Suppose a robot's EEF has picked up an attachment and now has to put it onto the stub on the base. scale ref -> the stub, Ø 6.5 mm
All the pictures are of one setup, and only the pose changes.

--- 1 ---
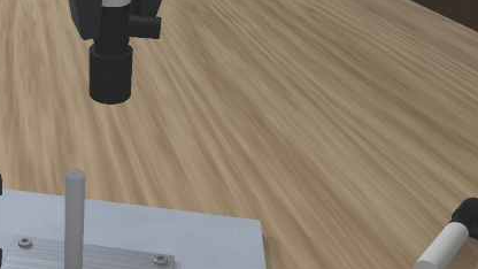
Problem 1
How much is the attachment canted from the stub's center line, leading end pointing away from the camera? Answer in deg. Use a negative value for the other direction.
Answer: 6
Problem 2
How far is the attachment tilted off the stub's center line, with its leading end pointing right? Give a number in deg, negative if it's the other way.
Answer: 2
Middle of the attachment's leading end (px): (110, 94)
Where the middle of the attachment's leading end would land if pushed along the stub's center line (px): (105, 170)
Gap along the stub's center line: 26.4 mm

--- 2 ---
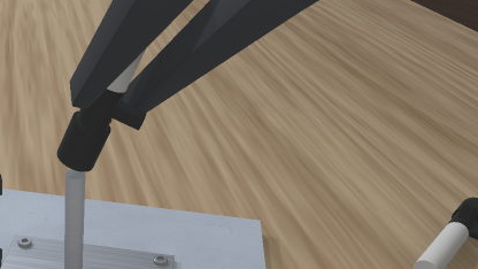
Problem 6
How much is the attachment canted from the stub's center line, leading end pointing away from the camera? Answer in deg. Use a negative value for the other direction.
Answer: 3
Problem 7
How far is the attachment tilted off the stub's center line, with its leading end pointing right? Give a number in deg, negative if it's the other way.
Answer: -20
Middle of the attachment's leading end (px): (74, 160)
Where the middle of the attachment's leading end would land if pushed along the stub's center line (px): (74, 172)
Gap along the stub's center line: 4.4 mm

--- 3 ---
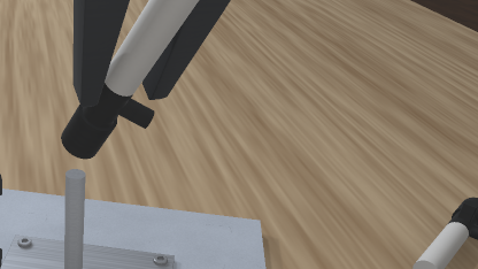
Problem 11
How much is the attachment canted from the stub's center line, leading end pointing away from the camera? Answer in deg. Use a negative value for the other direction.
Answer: 22
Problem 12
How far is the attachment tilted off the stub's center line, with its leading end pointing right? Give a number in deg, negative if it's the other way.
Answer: -22
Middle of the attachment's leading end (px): (79, 143)
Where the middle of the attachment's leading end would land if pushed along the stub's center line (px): (78, 169)
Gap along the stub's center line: 9.7 mm

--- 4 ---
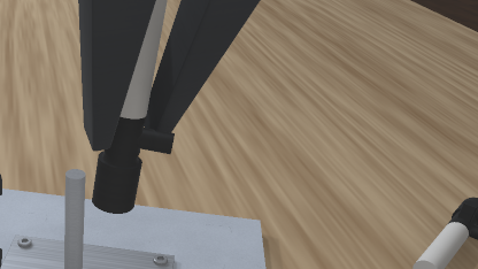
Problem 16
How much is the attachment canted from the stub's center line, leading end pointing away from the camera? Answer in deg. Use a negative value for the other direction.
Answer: -4
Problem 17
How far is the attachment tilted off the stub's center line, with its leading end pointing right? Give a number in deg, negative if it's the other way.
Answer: -5
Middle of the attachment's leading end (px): (112, 203)
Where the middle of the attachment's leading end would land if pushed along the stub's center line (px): (112, 207)
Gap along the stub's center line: 1.3 mm

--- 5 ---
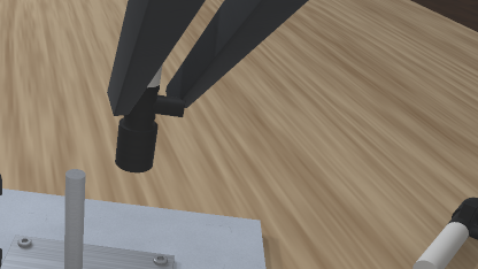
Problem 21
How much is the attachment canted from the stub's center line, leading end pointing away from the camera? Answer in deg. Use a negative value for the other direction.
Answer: -1
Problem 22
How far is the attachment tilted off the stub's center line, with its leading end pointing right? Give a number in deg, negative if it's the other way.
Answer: -2
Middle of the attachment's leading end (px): (133, 163)
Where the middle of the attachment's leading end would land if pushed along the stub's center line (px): (133, 165)
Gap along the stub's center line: 0.4 mm

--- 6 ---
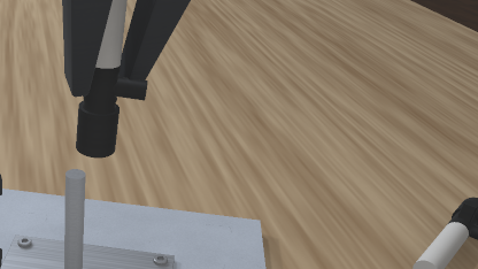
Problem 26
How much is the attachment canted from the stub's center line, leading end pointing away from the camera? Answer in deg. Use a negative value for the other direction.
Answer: 0
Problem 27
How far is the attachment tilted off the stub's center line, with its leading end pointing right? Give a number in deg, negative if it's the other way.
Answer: -2
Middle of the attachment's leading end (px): (95, 148)
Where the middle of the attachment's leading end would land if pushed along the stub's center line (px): (94, 169)
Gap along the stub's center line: 7.6 mm

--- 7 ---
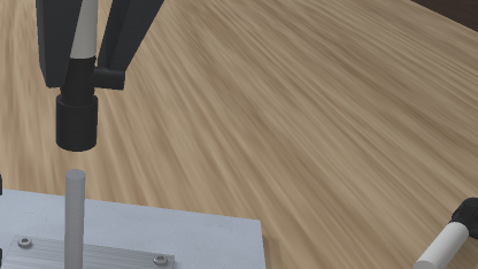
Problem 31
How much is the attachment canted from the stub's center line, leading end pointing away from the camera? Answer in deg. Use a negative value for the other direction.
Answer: 0
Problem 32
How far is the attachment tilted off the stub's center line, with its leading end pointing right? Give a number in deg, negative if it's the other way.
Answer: 0
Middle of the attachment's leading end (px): (76, 142)
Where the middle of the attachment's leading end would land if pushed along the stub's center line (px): (75, 174)
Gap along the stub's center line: 11.3 mm
